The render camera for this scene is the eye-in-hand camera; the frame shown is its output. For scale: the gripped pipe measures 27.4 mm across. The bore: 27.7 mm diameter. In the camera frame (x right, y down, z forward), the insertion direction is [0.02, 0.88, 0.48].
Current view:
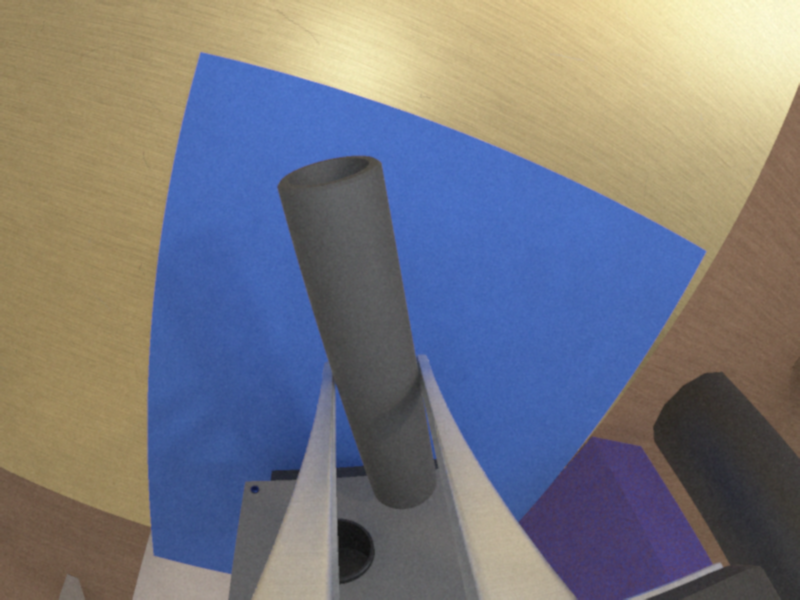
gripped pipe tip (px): (404, 482)
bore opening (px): (336, 548)
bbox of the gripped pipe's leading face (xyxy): [372, 456, 436, 509]
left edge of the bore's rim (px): (301, 550)
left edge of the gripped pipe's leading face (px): (372, 488)
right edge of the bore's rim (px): (370, 545)
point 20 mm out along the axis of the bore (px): (329, 521)
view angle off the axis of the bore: 31°
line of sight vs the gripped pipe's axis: 36°
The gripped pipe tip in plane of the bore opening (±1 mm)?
no
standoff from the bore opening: 9 mm
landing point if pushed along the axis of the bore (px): (404, 495)
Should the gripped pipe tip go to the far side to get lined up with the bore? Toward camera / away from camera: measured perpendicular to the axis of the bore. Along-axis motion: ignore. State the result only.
no
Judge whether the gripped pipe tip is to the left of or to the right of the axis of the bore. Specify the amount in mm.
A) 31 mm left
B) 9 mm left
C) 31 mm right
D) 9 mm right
C
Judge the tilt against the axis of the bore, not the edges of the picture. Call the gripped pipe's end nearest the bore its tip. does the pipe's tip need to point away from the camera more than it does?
no
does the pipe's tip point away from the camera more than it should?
yes
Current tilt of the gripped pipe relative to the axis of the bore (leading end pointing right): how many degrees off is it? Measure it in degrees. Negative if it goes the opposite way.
8
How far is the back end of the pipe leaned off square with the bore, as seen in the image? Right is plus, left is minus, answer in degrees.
-8°
